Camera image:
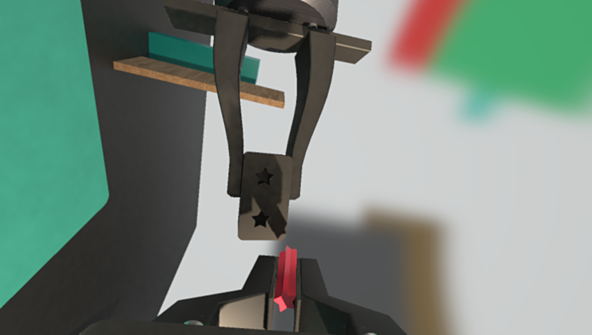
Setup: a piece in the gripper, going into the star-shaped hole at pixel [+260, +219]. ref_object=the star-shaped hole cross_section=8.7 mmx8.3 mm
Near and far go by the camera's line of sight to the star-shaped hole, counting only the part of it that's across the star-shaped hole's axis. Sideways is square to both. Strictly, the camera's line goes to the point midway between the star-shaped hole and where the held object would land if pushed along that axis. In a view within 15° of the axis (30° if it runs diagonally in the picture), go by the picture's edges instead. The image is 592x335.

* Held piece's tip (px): (288, 253)
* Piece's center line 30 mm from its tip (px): (285, 296)
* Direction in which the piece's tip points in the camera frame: [0.00, -0.13, 0.99]
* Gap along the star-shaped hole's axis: 7.4 mm
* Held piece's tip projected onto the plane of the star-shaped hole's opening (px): (285, 246)
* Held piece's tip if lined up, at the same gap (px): (262, 224)
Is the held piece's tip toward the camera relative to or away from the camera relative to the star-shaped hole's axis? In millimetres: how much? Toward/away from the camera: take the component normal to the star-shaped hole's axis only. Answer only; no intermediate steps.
Away, 17.9 mm
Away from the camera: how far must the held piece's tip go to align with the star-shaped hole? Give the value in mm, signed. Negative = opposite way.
-17.9
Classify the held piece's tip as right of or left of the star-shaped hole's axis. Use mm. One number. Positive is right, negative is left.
6.0
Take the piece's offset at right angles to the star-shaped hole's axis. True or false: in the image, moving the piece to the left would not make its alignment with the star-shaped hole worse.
True
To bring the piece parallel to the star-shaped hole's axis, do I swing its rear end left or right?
Right
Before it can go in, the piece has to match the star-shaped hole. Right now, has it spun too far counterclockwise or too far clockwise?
counterclockwise
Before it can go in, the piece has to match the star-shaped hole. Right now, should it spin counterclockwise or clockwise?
clockwise
